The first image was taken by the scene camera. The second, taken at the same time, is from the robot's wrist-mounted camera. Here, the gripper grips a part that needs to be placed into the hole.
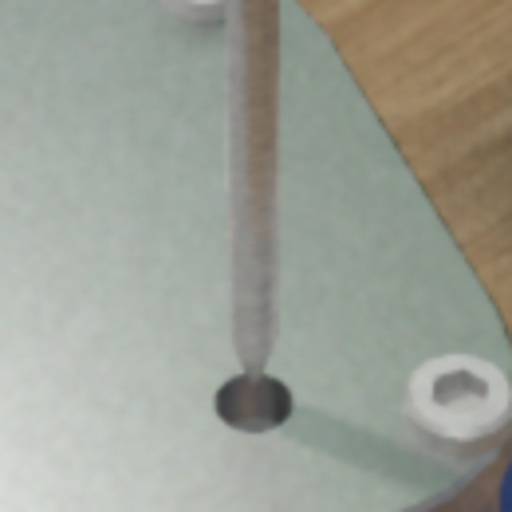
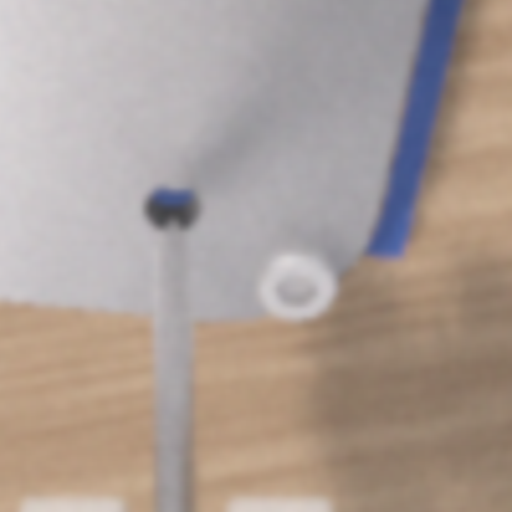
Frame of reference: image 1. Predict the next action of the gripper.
It's lined up and straight, so push it straight in.
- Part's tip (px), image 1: (253, 385)
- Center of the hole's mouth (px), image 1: (253, 402)
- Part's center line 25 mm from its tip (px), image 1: (253, 48)
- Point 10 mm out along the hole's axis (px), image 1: (253, 275)
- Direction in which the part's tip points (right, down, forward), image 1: [0.03, 0.76, 0.65]
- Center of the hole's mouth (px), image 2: (172, 208)
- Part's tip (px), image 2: (173, 219)
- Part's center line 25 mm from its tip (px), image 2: (174, 444)
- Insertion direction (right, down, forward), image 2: [0.00, -0.52, 0.85]
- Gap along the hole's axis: 1.4 mm
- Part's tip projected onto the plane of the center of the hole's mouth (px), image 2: (172, 208)
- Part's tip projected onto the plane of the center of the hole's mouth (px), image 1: (253, 402)
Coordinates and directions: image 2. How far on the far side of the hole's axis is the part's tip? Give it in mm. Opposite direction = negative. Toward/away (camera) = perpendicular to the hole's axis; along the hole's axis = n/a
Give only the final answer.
0.0
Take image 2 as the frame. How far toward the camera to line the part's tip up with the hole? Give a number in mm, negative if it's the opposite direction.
0.0
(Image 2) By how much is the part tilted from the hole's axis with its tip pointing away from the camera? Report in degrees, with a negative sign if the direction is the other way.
0
